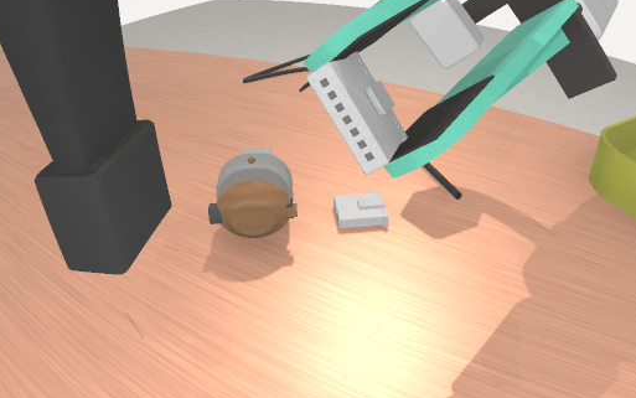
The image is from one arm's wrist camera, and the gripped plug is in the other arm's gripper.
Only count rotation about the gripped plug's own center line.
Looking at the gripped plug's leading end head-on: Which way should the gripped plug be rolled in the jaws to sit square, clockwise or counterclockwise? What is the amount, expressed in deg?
counterclockwise, 6 deg
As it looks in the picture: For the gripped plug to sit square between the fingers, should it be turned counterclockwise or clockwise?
counterclockwise
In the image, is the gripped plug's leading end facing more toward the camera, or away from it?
toward
